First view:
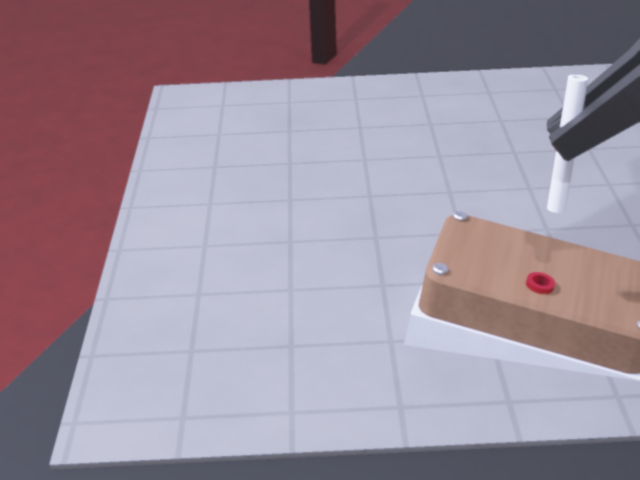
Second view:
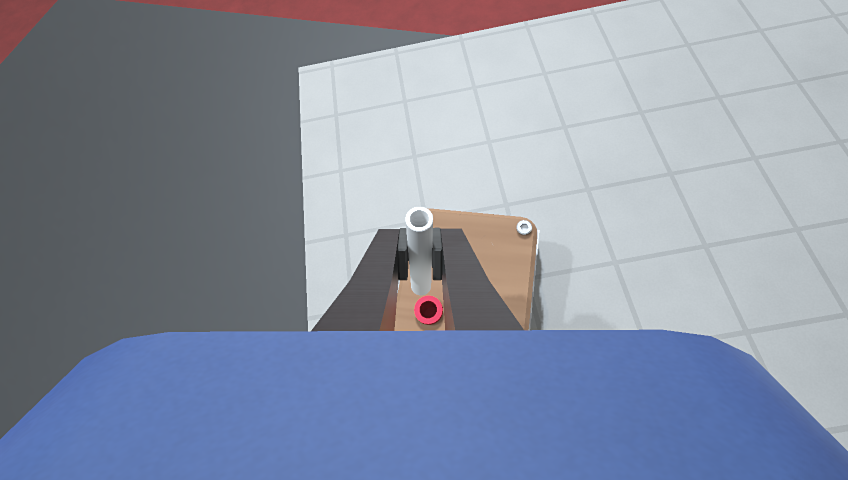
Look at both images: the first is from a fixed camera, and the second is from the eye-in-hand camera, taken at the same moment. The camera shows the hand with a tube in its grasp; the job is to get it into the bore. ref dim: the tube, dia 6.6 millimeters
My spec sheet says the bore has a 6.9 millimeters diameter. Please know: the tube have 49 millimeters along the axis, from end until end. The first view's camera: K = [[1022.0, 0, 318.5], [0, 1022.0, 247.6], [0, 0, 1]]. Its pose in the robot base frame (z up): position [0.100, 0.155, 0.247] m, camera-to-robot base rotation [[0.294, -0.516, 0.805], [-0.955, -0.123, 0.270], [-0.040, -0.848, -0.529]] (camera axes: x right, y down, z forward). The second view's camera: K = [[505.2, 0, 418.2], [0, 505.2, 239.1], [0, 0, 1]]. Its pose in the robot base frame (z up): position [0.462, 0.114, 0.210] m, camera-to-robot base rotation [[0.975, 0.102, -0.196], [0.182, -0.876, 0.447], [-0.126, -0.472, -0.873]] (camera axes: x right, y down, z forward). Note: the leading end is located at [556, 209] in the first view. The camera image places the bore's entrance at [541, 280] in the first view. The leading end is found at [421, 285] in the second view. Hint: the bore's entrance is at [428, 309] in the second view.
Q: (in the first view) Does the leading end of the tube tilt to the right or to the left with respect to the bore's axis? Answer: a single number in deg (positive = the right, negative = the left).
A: 7
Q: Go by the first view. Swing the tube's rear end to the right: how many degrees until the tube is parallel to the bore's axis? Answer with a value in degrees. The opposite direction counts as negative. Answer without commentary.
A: 7
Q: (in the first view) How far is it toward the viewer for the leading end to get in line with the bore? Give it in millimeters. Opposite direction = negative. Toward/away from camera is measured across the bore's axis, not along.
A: 1.5
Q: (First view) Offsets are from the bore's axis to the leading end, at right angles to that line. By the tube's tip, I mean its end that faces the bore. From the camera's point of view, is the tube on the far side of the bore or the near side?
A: The far side
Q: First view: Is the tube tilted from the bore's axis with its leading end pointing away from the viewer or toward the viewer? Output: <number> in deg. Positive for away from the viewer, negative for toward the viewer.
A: -7
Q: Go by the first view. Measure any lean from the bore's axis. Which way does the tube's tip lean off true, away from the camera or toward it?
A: Toward
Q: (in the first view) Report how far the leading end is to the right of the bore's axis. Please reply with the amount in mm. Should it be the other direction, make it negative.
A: -2.4
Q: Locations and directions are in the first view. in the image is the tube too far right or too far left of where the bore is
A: too far left
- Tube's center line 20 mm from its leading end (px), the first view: [564, 157]
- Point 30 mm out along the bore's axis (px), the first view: [561, 214]
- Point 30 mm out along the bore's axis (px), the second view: [415, 292]
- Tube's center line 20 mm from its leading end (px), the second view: [420, 263]
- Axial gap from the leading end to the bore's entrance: 30.6 mm
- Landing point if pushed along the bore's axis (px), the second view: [433, 304]
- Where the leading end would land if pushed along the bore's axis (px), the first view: [535, 276]
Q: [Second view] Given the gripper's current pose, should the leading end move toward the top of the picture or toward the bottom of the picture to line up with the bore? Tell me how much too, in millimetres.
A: Down, 2.0 mm
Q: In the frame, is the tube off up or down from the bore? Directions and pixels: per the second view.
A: up
